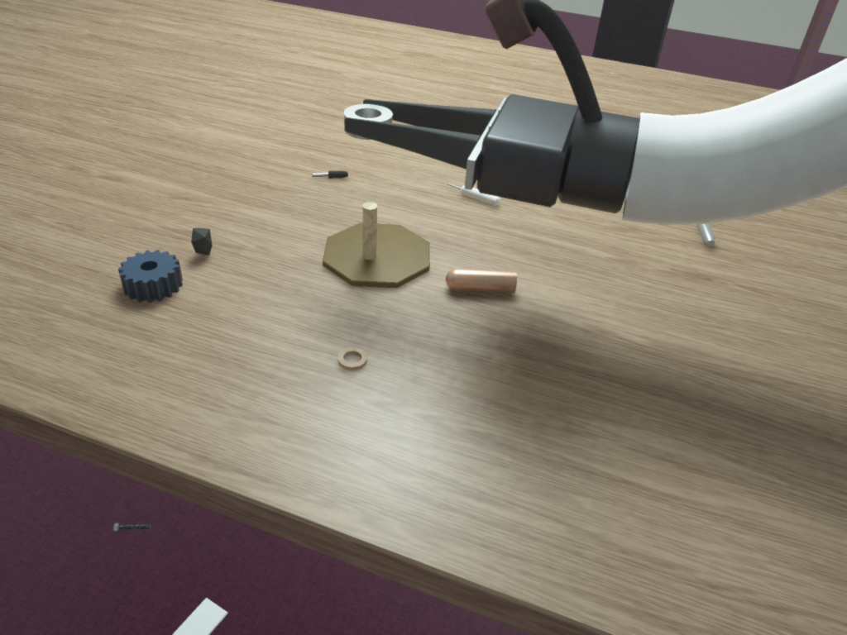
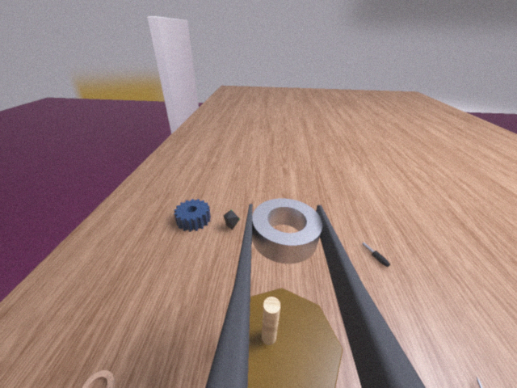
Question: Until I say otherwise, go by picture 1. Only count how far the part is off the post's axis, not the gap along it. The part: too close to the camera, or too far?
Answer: Too far
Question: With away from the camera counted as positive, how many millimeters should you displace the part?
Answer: -5 mm
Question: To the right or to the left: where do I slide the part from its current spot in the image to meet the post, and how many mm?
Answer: To the right, 2 mm
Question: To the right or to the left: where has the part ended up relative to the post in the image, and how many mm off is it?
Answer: To the left, 2 mm
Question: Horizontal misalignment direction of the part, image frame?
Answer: left
